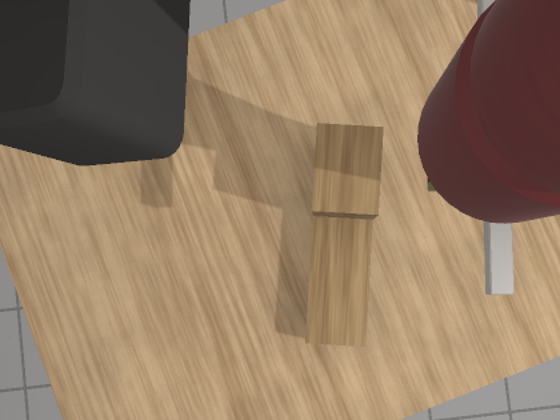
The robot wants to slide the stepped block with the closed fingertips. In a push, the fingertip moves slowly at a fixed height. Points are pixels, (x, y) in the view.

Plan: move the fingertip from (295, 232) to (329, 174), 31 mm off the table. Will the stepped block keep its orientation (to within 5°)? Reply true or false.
false
